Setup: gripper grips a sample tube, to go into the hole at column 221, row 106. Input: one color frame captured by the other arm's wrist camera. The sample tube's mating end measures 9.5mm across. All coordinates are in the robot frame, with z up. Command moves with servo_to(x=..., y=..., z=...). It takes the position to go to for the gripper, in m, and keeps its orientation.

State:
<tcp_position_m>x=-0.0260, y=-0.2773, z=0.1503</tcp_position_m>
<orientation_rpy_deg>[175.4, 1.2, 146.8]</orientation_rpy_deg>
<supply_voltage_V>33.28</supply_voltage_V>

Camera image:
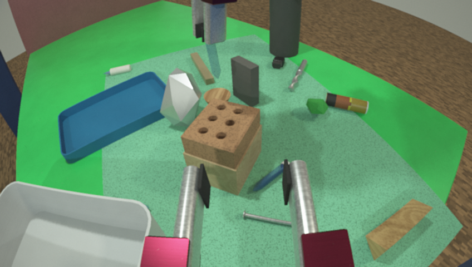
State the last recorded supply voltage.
33.28 V
